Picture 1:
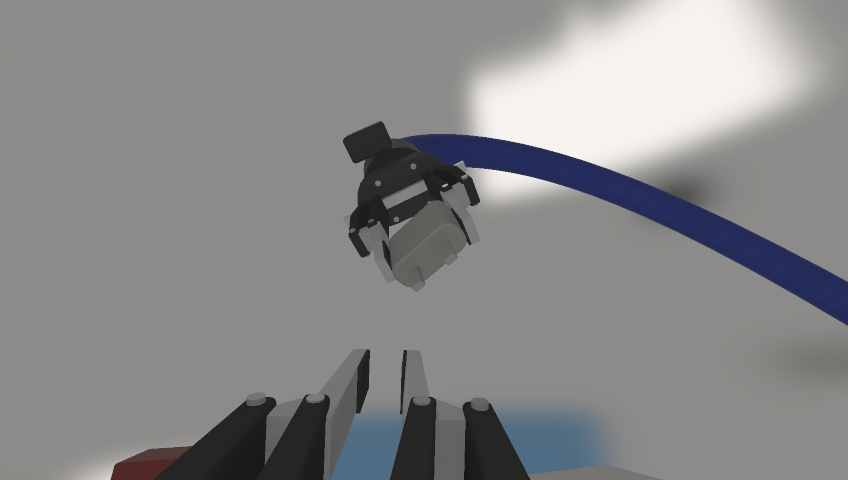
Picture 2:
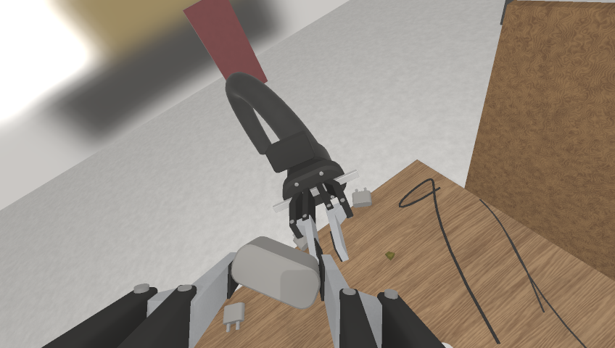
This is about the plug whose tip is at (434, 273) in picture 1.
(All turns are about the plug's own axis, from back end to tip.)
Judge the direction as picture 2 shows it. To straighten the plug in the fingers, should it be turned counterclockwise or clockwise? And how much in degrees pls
20° counterclockwise

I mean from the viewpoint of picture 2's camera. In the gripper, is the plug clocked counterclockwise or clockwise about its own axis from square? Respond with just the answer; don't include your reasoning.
Clockwise

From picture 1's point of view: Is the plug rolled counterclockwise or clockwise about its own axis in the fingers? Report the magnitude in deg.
20° counterclockwise

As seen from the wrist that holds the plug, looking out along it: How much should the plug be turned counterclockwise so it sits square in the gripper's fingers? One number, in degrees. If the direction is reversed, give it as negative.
+20
